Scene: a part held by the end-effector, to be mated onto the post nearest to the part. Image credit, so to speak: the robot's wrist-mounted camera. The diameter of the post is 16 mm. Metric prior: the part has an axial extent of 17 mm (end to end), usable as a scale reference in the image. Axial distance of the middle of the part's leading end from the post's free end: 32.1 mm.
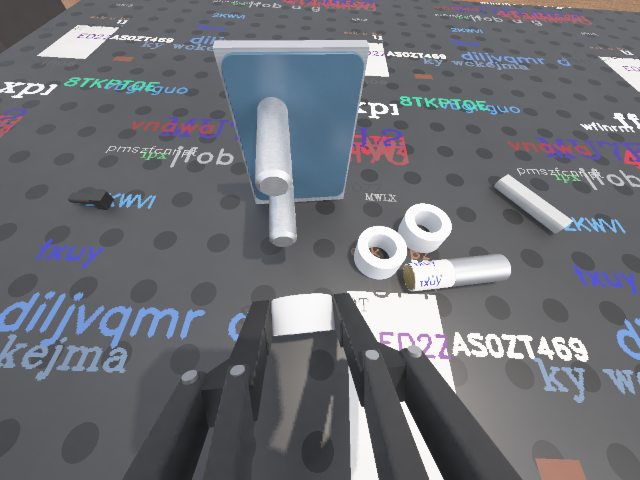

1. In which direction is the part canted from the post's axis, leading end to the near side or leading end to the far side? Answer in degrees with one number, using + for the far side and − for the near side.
-11
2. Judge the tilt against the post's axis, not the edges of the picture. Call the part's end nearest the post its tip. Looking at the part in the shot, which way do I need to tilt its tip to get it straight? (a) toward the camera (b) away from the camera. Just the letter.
b
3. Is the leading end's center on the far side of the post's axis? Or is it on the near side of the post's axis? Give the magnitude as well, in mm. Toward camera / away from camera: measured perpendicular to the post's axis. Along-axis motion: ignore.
8 mm to the far side
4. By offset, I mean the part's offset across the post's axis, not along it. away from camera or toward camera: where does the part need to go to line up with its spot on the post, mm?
toward camera, 8 mm
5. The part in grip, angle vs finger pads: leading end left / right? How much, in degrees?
0 degrees
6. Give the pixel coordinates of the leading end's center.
(301, 298)
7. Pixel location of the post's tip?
(283, 241)
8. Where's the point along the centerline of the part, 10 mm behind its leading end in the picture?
(303, 318)
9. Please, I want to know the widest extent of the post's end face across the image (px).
21
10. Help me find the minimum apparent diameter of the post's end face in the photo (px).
11
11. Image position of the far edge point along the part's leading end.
(301, 302)
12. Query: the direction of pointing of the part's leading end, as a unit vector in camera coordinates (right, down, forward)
[-0.10, -0.93, 0.35]
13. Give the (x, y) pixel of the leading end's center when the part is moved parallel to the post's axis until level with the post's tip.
(298, 248)
